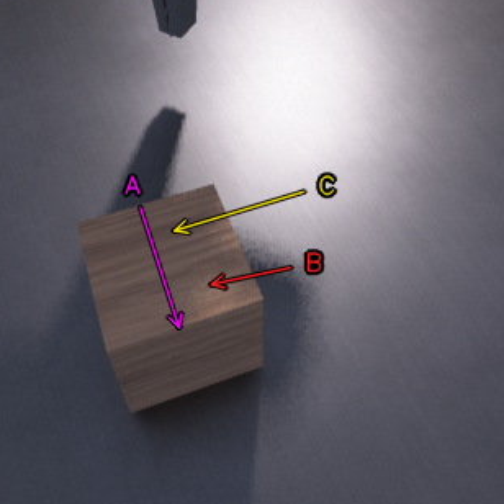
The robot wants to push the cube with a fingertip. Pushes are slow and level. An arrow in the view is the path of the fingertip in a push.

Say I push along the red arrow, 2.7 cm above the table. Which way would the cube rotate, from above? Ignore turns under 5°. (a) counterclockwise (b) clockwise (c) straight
c
